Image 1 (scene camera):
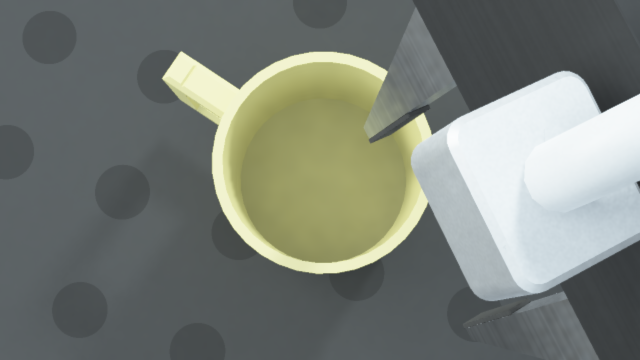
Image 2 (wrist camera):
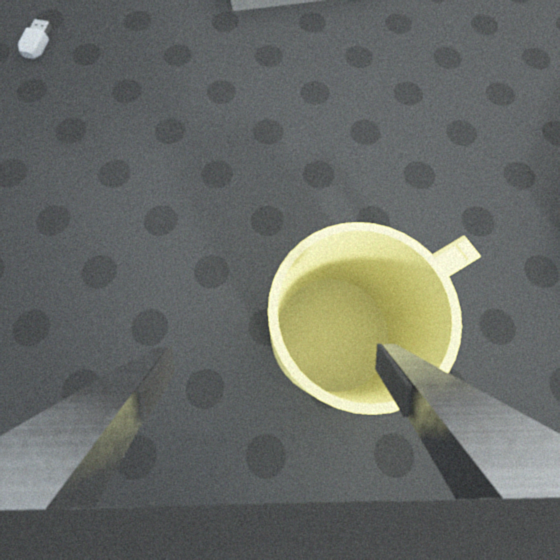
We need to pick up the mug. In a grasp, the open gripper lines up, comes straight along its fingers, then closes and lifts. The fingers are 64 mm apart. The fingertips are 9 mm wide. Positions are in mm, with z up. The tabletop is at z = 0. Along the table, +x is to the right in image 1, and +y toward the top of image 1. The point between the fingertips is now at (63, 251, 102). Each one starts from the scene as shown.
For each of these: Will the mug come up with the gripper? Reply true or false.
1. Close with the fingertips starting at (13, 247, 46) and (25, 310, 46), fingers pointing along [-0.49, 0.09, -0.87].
false
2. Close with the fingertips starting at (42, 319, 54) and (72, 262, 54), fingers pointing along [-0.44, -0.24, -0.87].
false
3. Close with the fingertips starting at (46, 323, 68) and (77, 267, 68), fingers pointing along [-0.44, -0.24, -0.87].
false
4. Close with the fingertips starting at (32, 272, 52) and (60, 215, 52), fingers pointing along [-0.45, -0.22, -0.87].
true
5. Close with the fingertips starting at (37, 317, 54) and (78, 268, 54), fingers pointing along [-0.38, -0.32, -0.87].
false
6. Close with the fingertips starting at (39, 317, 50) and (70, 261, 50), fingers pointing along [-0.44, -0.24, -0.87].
false
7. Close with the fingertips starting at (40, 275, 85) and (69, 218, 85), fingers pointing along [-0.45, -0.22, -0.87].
false
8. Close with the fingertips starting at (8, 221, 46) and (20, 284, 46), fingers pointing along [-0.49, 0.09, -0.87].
true
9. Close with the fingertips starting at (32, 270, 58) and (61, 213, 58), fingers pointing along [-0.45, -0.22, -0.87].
true
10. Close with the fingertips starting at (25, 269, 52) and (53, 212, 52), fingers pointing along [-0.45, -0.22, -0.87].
true
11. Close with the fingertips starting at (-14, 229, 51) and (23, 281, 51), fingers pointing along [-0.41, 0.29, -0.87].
true
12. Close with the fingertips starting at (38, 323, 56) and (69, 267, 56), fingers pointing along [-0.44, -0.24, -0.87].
false
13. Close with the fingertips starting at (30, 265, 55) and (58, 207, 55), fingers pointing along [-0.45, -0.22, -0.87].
true
